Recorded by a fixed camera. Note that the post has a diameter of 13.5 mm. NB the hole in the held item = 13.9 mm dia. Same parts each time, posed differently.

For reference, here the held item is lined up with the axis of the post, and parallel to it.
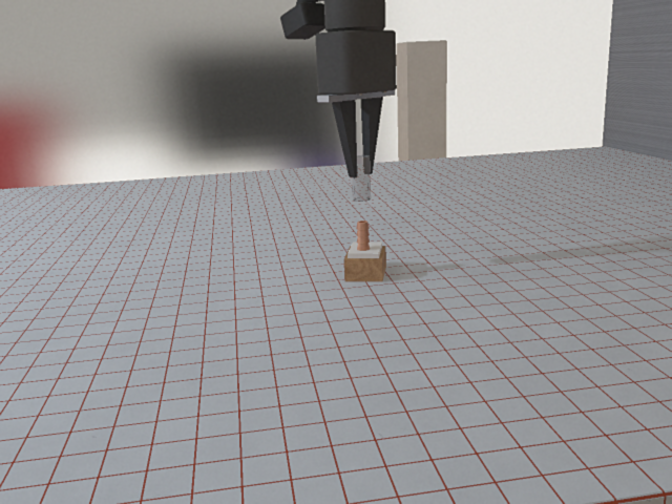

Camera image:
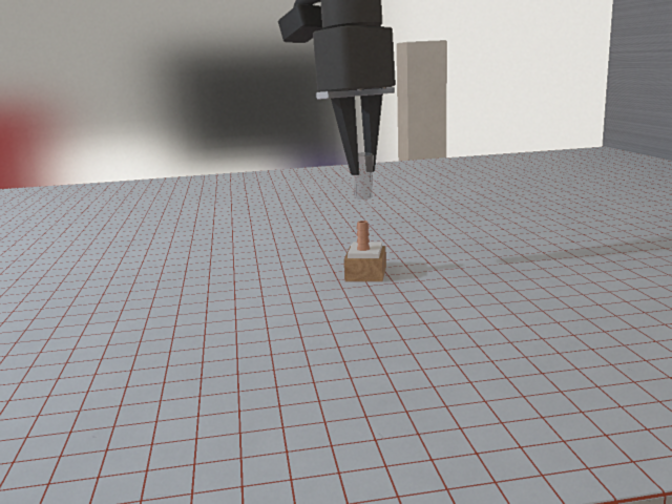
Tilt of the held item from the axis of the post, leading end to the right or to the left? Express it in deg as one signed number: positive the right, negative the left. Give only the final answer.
-3

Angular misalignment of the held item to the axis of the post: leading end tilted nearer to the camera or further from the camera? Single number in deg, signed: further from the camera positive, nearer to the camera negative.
5

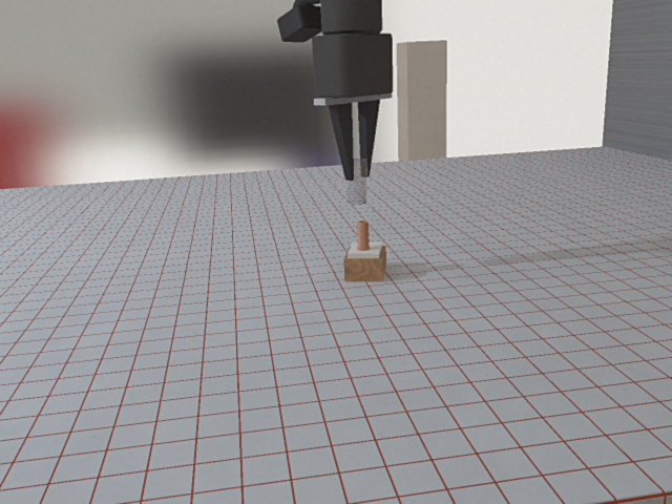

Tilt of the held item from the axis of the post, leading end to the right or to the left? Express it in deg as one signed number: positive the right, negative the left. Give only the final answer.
-3

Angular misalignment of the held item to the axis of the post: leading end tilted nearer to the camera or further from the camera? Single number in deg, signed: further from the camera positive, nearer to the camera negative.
-1

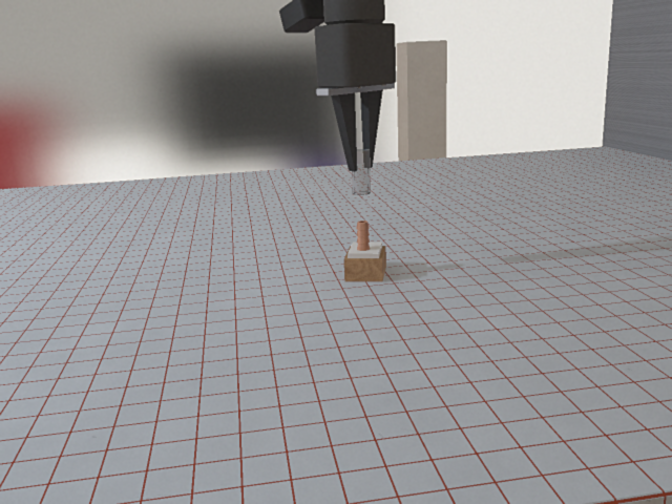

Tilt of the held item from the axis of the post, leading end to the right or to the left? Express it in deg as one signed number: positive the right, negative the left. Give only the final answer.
0

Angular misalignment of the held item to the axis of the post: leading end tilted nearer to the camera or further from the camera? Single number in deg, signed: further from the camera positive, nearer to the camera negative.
0

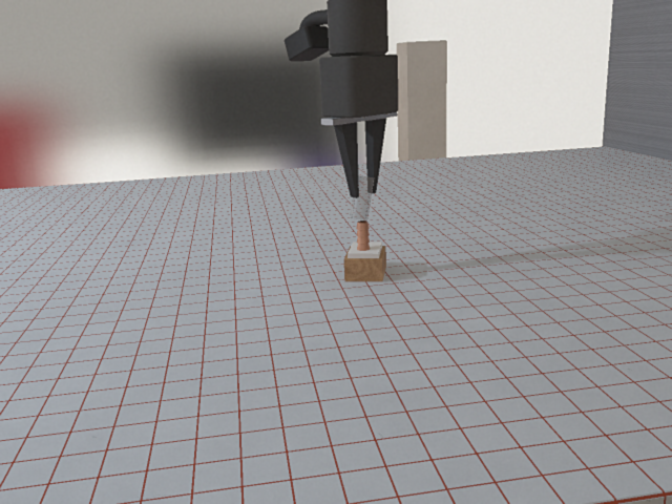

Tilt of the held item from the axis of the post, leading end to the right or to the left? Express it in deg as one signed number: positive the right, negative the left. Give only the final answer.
-11

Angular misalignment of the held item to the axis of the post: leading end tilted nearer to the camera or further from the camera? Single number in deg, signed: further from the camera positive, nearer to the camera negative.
-13

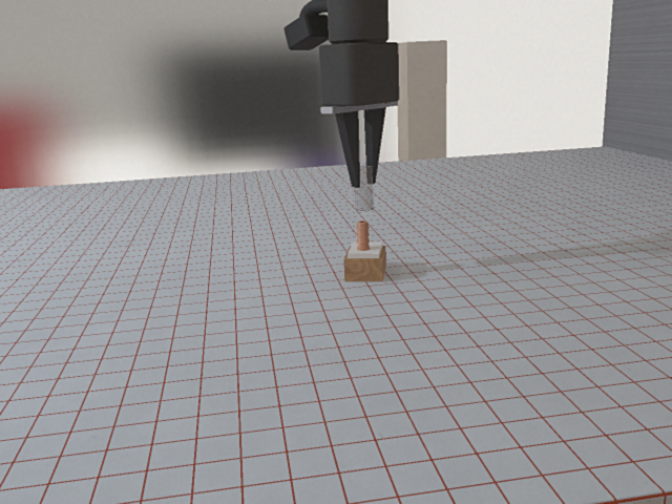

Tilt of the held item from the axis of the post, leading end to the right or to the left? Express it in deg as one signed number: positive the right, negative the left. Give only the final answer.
1

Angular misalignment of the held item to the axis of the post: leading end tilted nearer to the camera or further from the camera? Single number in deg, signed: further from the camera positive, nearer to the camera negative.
-5

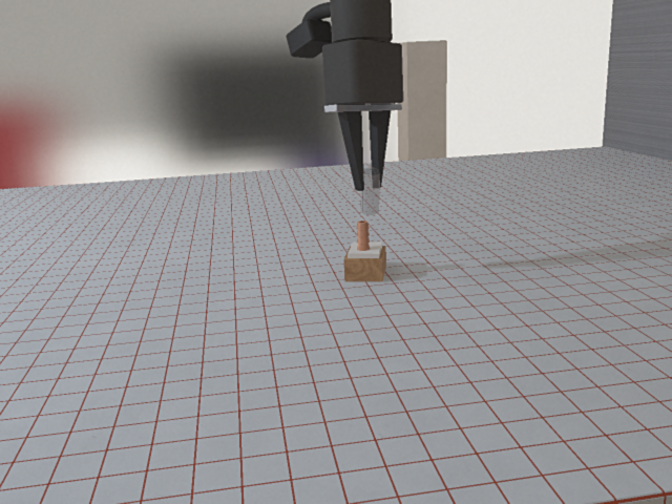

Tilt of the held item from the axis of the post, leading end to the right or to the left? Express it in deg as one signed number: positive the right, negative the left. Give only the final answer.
-2

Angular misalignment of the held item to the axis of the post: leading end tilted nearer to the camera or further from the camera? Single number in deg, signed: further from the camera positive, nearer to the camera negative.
16

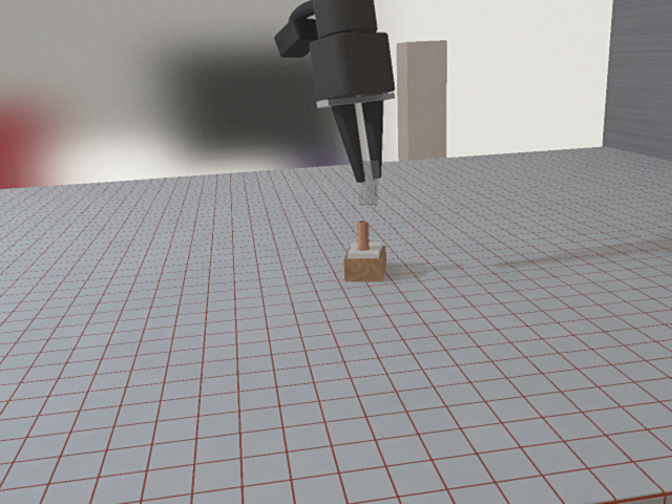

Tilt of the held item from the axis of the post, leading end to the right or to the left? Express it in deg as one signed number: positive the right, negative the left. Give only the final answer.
-3

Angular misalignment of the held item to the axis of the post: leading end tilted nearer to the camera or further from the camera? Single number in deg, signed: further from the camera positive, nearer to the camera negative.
-7
